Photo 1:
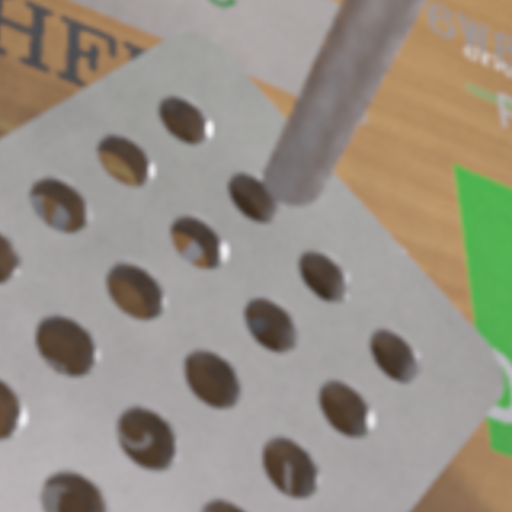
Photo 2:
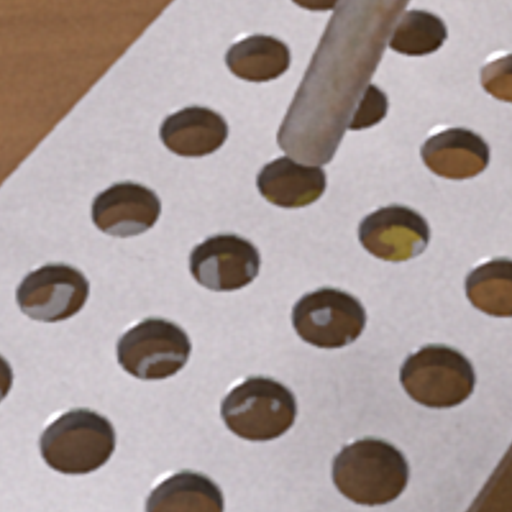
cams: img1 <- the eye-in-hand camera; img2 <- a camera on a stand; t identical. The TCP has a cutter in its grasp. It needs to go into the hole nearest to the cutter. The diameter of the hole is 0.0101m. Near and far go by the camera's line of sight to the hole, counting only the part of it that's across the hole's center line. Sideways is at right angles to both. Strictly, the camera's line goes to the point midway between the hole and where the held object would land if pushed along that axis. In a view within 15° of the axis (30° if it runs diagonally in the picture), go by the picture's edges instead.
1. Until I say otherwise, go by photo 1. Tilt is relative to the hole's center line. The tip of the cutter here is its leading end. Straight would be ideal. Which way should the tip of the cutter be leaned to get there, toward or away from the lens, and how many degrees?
Toward the lens, 16°
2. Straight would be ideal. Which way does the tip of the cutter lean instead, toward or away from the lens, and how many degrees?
Away from the lens, 16°
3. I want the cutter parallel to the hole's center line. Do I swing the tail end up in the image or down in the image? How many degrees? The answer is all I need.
13 deg down
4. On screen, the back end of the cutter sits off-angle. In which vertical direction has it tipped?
Up
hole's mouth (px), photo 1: (136, 290)
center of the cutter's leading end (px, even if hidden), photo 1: (290, 184)
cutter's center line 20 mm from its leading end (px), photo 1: (339, 87)
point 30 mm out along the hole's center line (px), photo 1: (250, 179)
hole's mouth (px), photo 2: (328, 317)
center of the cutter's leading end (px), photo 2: (303, 148)
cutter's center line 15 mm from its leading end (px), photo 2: (342, 66)
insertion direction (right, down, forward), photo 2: [0.04, 0.69, 0.72]
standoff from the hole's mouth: 34.6 mm
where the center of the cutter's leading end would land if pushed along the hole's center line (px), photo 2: (305, 302)
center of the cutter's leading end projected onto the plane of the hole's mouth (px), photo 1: (153, 311)
